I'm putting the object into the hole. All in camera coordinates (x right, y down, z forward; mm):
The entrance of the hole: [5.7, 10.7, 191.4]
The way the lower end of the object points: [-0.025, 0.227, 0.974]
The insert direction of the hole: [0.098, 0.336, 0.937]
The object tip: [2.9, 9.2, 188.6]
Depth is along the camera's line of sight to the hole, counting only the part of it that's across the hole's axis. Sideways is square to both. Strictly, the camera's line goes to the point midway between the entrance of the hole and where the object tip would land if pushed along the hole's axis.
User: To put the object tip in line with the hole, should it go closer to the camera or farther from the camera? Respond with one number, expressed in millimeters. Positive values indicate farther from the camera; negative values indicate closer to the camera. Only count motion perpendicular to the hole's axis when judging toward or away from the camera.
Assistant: -1.0

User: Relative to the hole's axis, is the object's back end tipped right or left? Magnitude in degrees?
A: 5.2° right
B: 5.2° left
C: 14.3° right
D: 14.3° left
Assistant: A

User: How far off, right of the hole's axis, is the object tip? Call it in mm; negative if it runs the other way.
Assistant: -2.3

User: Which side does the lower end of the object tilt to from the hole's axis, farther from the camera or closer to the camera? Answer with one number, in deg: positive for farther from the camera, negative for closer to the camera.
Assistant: +8.2
